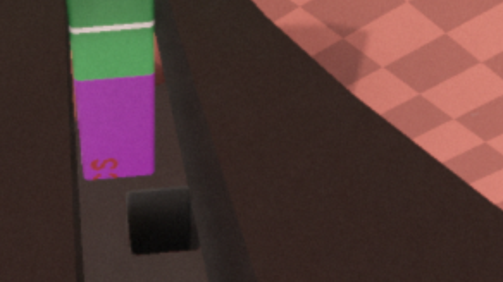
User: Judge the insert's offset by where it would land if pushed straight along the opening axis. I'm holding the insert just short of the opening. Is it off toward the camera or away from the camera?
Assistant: It's off away from the camera.

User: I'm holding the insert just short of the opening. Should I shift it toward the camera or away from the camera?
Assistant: I should shift it toward the camera.

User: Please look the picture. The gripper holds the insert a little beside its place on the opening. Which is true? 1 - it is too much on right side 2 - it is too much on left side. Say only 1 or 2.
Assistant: 2

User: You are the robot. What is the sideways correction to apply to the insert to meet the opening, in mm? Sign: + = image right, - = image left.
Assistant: +6.2 mm

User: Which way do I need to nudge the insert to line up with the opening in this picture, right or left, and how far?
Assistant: Right, 6.2 mm
